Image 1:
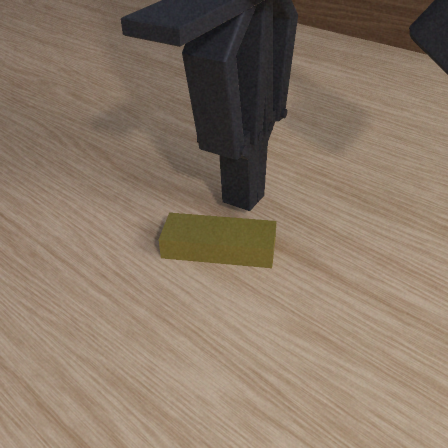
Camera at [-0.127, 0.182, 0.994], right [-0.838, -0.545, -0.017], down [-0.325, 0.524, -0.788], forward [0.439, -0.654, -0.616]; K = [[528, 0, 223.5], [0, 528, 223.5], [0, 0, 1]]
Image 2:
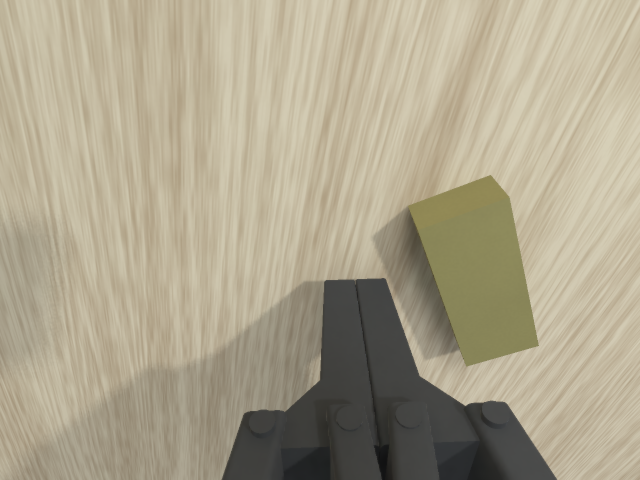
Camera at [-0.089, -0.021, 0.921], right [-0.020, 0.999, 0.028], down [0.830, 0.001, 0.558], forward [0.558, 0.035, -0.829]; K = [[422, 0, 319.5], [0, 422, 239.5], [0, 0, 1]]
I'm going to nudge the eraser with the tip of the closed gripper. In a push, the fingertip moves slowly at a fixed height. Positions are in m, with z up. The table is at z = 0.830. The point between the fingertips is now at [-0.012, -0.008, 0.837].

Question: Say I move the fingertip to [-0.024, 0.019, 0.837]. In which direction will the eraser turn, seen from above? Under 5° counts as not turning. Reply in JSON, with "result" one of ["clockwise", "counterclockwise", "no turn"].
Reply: {"result": "clockwise"}
